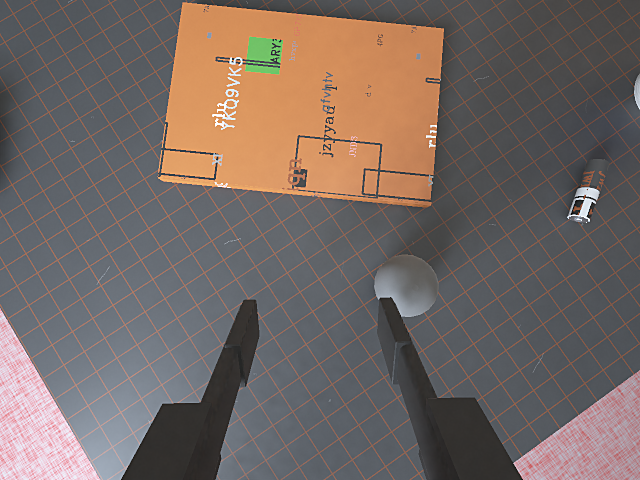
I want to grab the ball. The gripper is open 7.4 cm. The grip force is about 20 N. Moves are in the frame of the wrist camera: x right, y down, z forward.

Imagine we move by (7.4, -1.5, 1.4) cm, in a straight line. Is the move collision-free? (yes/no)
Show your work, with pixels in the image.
Path of the gripper's tip: (318, 316) to (429, 289)
Height above the table: 5.7 cm to 4.4 cm
Nothing is in the way.
Answer: yes

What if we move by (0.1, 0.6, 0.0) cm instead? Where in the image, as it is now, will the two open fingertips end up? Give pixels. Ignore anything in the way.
(259, 328) and (379, 326)

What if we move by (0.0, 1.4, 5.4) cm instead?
(272, 318) and (365, 316)

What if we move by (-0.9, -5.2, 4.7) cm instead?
(258, 235) and (354, 233)

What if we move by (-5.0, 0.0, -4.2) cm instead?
(136, 340) and (290, 337)

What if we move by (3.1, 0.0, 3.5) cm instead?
(310, 305) and (411, 304)
